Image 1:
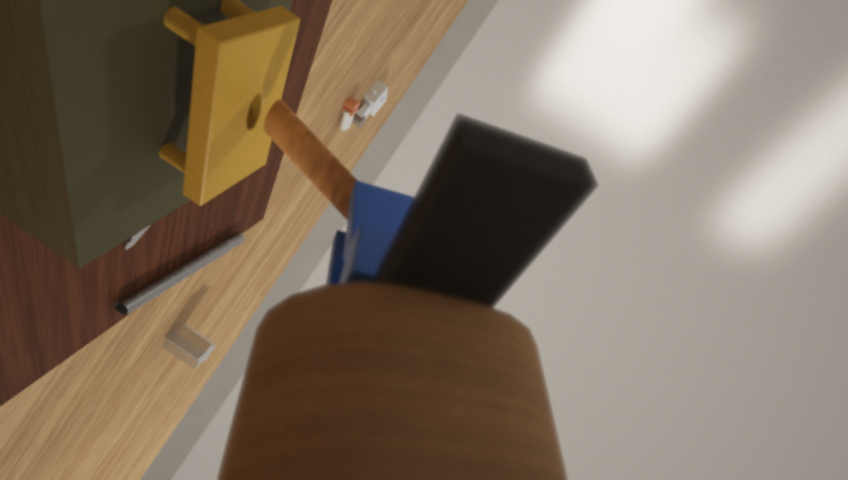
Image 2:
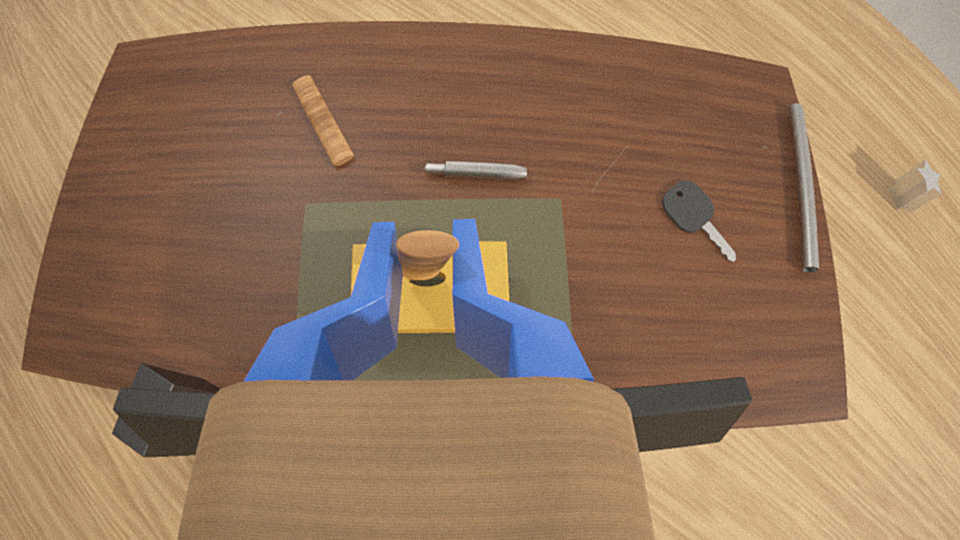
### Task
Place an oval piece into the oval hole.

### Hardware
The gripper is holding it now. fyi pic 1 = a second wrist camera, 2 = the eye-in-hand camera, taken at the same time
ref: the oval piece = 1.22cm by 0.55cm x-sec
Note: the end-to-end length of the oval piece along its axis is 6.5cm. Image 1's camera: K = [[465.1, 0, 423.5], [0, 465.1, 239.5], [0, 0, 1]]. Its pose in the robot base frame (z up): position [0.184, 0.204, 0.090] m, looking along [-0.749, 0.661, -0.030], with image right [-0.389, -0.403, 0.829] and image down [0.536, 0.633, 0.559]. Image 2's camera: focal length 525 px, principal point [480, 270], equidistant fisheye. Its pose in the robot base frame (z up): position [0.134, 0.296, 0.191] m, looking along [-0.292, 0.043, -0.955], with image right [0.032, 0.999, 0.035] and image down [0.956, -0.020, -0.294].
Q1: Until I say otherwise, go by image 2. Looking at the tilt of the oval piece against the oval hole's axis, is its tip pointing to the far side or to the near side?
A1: Far side
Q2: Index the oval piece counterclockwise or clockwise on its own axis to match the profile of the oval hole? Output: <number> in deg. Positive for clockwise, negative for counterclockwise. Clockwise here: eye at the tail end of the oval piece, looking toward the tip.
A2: 0
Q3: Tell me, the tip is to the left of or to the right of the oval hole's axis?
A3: Left
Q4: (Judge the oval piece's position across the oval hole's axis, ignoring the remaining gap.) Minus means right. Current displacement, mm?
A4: 1.8 mm
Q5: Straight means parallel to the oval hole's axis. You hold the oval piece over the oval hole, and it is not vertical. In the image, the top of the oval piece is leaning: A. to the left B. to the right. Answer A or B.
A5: B
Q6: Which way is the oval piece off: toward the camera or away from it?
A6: Away from the camera, 1.0 mm.
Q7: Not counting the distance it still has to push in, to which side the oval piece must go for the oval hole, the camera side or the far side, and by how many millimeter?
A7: To the camera side, 1.0 mm.
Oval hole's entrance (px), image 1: [254, 112]
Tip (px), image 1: [272, 115]
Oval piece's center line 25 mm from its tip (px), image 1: [332, 179]
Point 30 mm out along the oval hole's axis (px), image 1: [344, 172]
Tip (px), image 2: [419, 271]
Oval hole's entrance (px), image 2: [426, 277]
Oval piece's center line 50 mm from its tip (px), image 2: [424, 253]
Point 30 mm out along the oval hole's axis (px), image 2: [419, 246]
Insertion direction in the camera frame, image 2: [-0.04, 0.29, 0.96]
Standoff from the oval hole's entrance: 5.2 mm
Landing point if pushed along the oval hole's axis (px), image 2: [420, 276]
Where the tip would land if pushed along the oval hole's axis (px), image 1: [257, 105]
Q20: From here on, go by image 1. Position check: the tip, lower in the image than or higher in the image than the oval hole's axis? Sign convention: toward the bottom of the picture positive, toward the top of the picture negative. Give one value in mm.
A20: -1.9
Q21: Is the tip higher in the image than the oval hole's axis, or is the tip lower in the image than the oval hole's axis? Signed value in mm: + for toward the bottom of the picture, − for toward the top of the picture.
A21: -1.9
